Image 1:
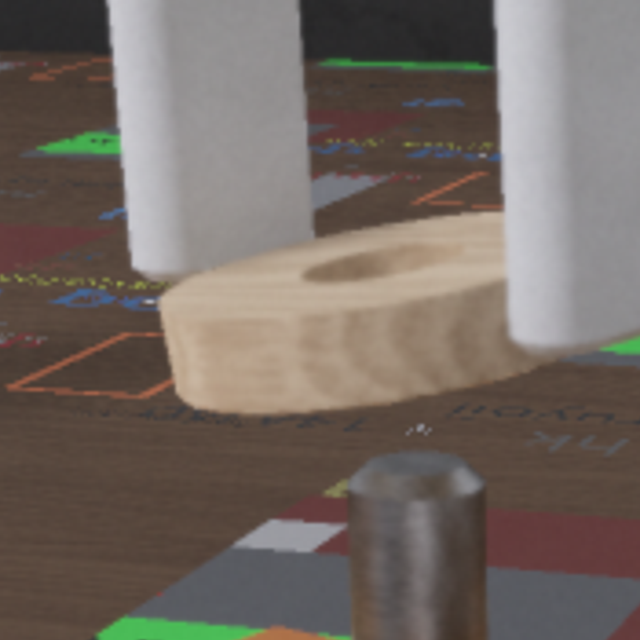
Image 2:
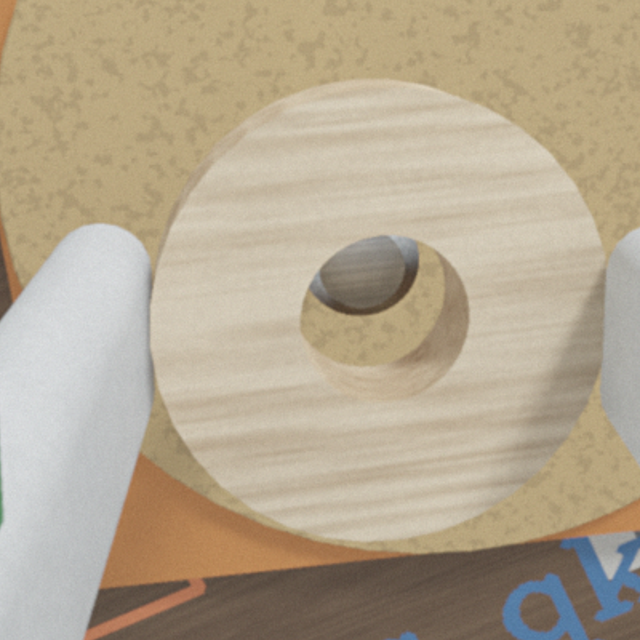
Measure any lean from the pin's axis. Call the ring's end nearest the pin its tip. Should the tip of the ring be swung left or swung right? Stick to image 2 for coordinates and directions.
It should be swung right.

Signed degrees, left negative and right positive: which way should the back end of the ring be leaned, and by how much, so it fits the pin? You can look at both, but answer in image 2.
-7°

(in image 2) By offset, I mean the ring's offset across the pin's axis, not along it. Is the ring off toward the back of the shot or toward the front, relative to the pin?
Toward the front

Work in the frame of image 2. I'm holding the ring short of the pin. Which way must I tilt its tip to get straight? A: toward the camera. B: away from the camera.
A

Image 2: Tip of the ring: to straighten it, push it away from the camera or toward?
Toward

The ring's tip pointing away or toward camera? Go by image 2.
away
